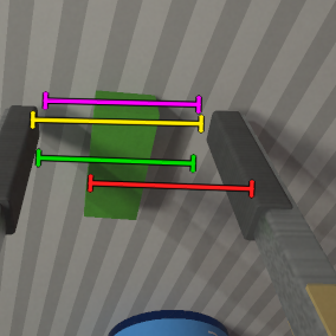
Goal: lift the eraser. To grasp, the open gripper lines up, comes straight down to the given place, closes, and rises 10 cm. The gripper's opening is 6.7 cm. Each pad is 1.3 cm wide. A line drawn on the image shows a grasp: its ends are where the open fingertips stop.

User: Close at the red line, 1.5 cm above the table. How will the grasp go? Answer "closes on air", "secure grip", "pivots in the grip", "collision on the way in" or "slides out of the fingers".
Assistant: closes on air
